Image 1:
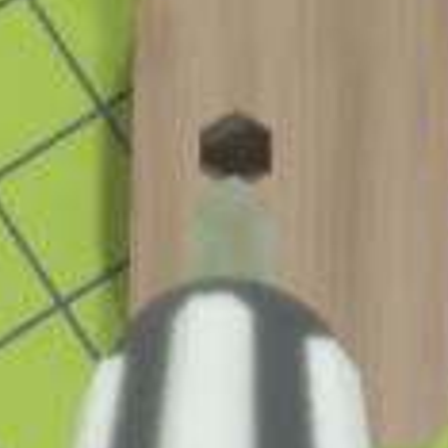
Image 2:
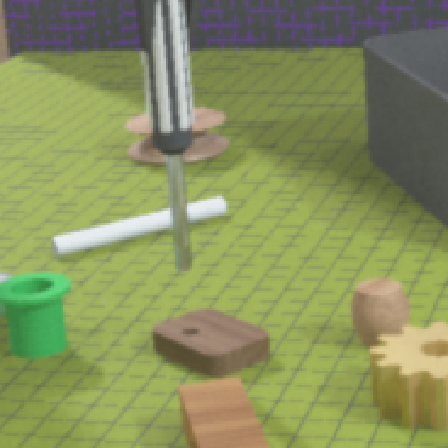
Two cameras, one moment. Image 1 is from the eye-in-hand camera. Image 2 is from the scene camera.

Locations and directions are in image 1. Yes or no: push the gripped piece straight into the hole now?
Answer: Yes. It's lined up and straight, so slide it straight in.
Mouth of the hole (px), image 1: x=235, y=150
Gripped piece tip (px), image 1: x=233, y=214
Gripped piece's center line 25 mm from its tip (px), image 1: x=230, y=299
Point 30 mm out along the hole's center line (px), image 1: x=233, y=228
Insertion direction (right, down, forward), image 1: [0.05, -0.03, 1.00]
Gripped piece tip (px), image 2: x=184, y=268
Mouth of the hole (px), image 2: x=190, y=331
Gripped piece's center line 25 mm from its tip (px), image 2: x=178, y=205
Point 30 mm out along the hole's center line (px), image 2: x=183, y=256
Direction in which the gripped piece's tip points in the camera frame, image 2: [0.08, 0.95, 0.30]
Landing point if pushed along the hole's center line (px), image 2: x=190, y=332
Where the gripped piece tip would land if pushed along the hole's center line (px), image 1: x=235, y=150
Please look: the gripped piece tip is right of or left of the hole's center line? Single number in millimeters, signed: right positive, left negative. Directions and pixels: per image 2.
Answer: 0
